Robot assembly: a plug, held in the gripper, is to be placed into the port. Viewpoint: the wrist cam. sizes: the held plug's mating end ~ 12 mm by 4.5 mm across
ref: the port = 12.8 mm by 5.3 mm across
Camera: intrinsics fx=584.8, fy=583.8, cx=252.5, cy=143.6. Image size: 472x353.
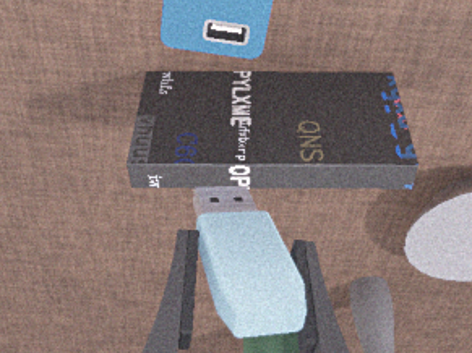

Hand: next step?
Tilt the plug's back end 13° left and 8° away from the camera, pivoting on its tip. Shift the plug 0.5 mm right and 4.2 mm toward the camera. Then slide it straight in.
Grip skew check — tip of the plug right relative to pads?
No
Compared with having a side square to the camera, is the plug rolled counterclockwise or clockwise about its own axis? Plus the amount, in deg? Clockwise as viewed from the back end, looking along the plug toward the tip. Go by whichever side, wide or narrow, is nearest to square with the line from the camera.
Clockwise, 24°
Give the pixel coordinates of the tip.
(219, 194)
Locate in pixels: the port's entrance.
(226, 32)
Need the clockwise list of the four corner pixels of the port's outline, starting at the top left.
(207, 22), (247, 28), (244, 42), (205, 37)
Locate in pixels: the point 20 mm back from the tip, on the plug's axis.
(241, 249)
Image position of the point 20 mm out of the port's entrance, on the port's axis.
(225, 61)
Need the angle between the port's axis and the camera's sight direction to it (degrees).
25°
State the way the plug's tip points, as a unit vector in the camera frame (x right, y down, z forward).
[-0.26, -0.46, 0.85]
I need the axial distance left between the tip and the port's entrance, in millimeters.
75.1 mm
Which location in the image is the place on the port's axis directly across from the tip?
(222, 180)
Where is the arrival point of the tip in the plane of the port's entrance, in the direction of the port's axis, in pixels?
(224, 44)
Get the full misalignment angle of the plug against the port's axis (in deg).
15°
